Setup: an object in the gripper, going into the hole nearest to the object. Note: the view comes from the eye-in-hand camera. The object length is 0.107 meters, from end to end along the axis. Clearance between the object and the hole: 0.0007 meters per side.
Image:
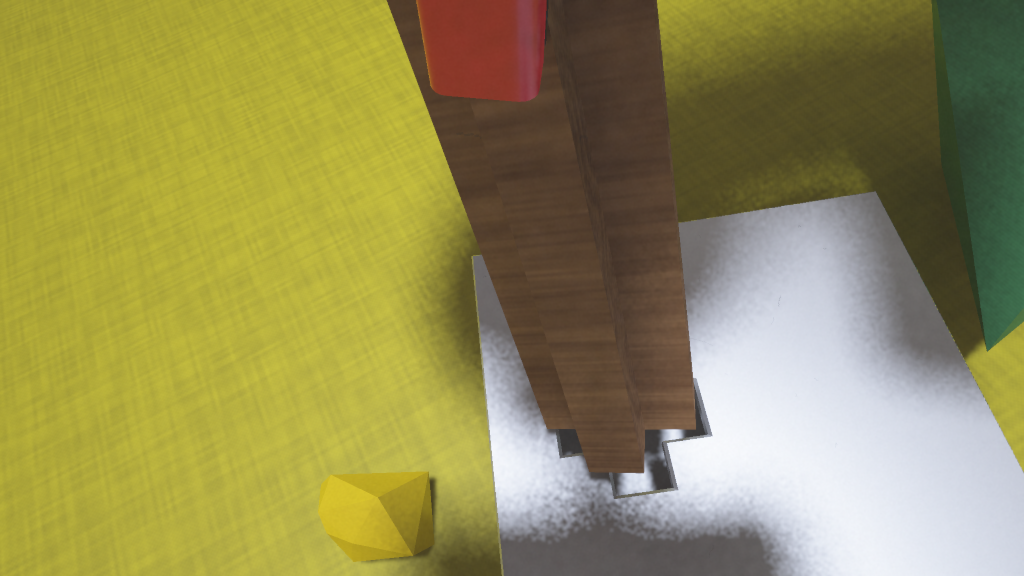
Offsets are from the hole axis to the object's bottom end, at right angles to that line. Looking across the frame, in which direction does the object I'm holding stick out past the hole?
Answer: To the left.
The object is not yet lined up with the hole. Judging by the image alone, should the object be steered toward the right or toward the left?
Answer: Toward the right
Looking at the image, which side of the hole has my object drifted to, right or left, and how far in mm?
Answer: Left, 2 mm
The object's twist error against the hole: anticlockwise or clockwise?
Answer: The twist error is clockwise.
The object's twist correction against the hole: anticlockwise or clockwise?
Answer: The twist correction is anticlockwise.
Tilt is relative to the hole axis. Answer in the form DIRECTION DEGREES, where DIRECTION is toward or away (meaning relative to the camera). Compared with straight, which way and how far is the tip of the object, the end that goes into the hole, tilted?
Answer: toward 17
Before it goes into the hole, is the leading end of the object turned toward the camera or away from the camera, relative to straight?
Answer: toward
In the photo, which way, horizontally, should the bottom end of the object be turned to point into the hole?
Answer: Left
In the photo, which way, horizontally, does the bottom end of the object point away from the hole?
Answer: Right
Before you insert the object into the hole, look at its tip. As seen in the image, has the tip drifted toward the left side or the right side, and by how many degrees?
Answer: The right side, 13 degrees
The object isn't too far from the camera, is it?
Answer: No, it isn't.
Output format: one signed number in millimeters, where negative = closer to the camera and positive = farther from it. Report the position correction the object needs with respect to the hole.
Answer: 1
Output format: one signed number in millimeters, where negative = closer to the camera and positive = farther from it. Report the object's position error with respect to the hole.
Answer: -1
